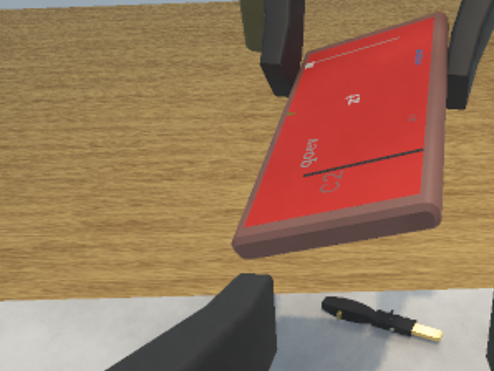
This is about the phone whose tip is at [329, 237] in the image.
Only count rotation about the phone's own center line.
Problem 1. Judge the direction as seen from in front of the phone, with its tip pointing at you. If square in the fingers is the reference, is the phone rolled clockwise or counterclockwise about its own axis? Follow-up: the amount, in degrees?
counterclockwise, 17°
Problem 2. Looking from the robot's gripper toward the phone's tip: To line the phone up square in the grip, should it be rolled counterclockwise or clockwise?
counterclockwise
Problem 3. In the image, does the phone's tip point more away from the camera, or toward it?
toward
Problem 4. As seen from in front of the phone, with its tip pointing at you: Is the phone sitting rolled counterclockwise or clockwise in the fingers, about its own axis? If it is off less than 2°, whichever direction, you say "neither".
counterclockwise
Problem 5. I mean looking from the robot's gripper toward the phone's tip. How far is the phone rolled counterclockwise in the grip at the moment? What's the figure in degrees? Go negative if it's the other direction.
-17
